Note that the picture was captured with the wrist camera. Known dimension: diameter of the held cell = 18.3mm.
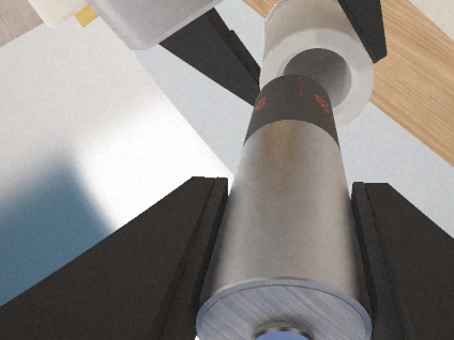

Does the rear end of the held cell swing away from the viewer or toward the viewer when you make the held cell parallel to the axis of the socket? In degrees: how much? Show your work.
If it were straight, the held cell would be seen about 28° from end-on
It's seen about 22° from end-on
Its rear end leans 28 - 22 = 6° toward the viewer, so its tip points away from the viewer
Answer: Away, 6°
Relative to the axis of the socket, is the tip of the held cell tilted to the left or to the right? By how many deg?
Right, 1°
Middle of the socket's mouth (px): [317, 83]
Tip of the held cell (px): [293, 110]
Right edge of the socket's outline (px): [352, 80]
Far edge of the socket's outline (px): [319, 114]
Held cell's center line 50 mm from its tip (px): [287, 249]
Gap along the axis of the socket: 15.7 mm
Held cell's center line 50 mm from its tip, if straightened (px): [296, 275]
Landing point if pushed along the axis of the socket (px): [292, 83]
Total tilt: 6°
